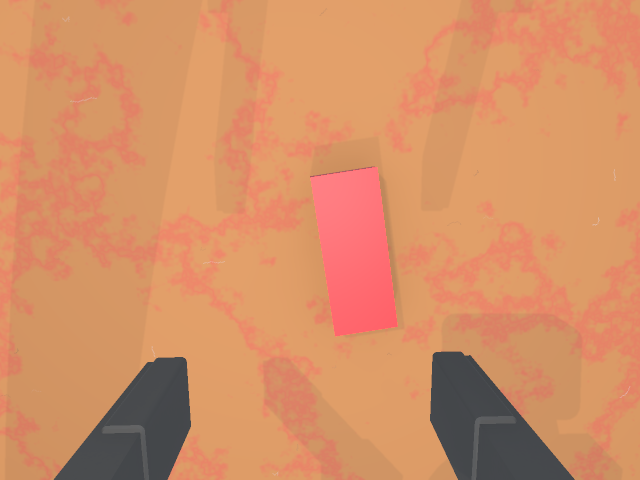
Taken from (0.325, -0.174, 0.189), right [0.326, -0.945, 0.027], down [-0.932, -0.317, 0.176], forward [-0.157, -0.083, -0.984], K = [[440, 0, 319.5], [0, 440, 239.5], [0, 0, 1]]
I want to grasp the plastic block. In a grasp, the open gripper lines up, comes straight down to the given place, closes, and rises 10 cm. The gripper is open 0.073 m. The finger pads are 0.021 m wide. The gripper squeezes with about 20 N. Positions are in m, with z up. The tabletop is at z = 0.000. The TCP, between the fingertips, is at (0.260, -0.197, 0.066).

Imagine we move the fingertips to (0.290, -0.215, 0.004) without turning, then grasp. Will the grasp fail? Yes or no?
No

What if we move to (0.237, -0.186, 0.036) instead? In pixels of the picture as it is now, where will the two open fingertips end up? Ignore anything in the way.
(164, 396) and (358, 392)

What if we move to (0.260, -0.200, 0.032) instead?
(221, 349) and (414, 345)

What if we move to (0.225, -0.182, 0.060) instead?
(118, 467) and (344, 461)

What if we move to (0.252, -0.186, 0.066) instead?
(147, 406) and (388, 401)

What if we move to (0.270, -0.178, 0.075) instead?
(122, 357) and (388, 351)
